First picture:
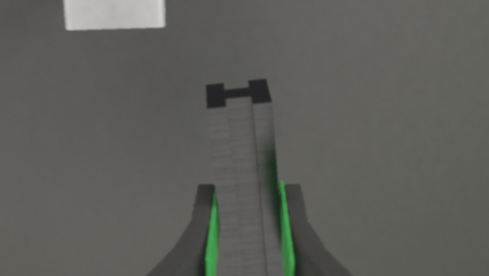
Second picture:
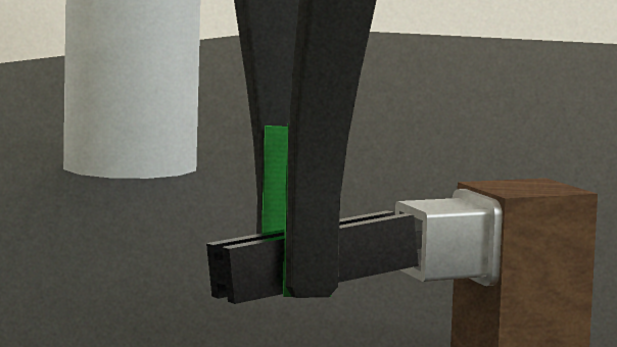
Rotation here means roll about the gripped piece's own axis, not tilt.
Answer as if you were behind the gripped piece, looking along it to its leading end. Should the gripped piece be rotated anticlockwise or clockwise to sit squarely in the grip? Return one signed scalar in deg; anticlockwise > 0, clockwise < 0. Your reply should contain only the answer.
4

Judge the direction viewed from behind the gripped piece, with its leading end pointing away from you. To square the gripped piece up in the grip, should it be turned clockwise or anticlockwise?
anticlockwise

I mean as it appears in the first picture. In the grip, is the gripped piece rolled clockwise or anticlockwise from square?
anticlockwise
